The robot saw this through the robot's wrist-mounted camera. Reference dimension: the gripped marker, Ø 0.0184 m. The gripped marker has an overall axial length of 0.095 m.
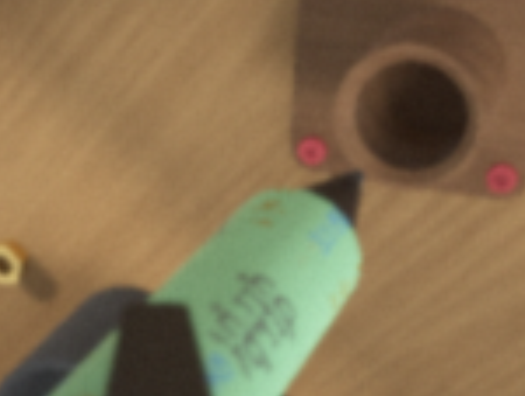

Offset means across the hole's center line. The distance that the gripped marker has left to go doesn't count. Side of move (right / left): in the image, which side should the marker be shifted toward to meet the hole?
Right
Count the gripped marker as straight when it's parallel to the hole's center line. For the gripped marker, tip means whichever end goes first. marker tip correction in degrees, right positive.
-2
